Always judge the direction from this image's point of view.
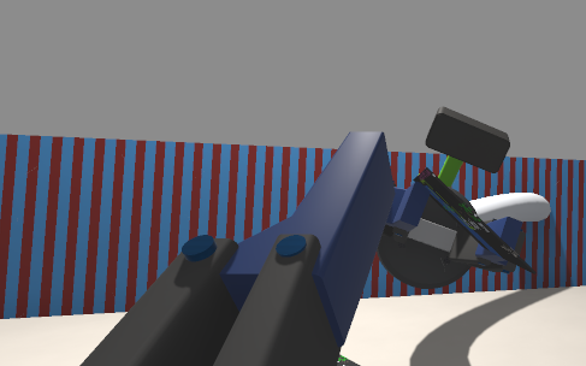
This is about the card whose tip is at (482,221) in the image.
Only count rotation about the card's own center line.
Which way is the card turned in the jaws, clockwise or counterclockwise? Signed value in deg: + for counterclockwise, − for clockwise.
-23
